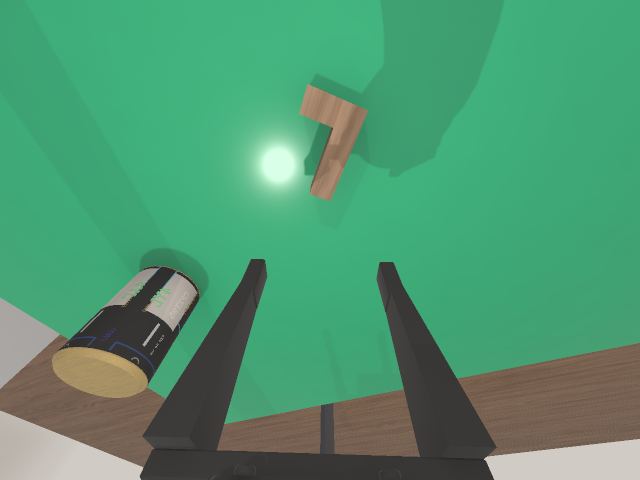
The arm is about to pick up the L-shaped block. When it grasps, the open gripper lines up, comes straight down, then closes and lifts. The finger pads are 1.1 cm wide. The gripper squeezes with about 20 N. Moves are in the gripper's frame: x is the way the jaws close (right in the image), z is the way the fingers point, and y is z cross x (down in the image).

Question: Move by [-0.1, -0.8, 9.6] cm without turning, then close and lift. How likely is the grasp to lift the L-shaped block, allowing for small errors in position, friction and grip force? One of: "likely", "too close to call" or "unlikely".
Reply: too close to call

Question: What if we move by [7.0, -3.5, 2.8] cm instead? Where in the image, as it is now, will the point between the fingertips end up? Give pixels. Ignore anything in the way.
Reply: [443, 195]

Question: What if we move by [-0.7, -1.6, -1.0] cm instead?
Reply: [307, 256]

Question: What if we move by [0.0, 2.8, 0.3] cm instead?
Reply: [321, 299]

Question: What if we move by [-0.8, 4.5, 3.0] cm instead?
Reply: [311, 289]
